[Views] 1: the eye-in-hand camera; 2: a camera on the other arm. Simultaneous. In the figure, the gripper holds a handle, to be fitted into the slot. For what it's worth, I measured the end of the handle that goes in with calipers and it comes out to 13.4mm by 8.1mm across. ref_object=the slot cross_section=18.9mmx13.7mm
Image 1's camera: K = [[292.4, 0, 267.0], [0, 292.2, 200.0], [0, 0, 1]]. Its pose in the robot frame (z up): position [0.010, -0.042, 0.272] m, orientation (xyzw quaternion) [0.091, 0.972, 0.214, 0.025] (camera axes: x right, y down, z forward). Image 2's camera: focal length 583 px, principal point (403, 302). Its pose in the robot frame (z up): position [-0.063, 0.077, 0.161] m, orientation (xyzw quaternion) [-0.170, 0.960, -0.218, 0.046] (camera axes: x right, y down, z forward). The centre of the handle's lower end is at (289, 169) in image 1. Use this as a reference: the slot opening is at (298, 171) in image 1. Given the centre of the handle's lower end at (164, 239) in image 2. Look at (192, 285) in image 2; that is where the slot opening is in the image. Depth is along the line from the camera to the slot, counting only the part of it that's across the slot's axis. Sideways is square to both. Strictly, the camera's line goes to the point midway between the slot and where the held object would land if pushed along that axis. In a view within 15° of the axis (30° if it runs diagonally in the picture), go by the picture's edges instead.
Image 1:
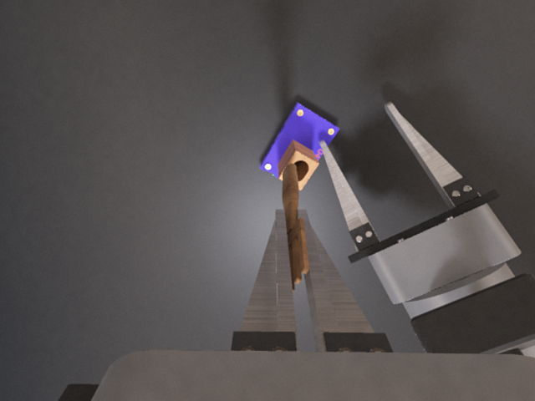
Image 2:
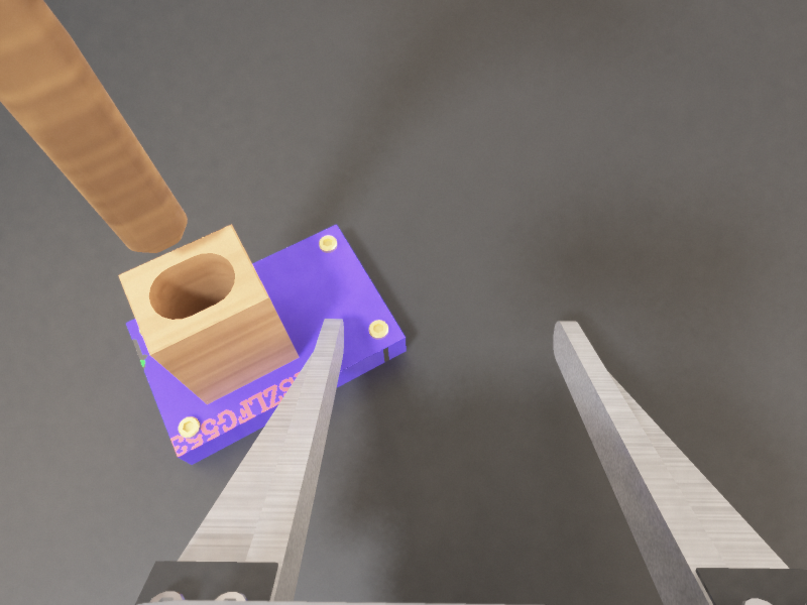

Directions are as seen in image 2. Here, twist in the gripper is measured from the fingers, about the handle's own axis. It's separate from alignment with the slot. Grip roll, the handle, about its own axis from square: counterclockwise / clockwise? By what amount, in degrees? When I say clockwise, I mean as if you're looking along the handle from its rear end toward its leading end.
26 deg clockwise

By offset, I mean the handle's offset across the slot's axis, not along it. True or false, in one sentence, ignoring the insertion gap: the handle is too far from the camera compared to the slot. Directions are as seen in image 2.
True, it is too far from the camera.

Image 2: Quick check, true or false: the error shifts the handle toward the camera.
False

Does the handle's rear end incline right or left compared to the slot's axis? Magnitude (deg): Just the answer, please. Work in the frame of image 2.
1 deg left

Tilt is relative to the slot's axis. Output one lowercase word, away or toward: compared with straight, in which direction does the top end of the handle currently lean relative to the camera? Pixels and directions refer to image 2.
away

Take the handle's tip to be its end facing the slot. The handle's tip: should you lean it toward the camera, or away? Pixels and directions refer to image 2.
away

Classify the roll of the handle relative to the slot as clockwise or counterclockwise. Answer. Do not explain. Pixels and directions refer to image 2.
counterclockwise

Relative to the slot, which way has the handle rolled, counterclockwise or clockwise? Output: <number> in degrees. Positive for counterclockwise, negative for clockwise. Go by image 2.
3
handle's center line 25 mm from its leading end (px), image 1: (289, 181)
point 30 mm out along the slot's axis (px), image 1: (302, 185)
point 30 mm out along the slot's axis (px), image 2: (133, 205)
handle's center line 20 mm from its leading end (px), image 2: (118, 179)
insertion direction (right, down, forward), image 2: [0.01, 0.43, 0.90]
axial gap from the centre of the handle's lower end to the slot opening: 7.1 mm
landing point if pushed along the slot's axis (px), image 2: (176, 256)
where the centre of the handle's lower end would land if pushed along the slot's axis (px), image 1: (288, 166)
